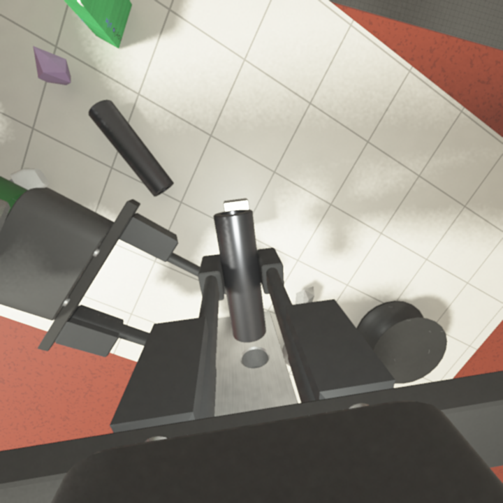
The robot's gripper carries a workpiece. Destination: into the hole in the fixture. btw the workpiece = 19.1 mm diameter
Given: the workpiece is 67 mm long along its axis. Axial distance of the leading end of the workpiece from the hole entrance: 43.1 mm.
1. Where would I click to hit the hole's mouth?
[254, 356]
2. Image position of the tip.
[249, 331]
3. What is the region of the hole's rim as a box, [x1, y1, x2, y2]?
[241, 347, 268, 367]
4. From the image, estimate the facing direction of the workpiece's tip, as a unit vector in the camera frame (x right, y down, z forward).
[0.12, 0.95, 0.30]
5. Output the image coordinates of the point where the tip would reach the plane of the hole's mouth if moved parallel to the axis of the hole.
[256, 391]
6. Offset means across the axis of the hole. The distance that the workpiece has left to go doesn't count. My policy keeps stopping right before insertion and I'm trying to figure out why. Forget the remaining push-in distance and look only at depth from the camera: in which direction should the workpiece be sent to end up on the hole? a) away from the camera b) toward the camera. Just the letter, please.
a
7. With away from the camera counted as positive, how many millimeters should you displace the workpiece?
29.6 mm
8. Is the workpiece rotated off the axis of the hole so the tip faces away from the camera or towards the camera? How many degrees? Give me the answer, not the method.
away, 1°
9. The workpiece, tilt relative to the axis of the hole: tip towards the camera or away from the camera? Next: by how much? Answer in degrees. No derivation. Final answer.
away, 1°
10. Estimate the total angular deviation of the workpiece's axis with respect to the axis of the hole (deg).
1°
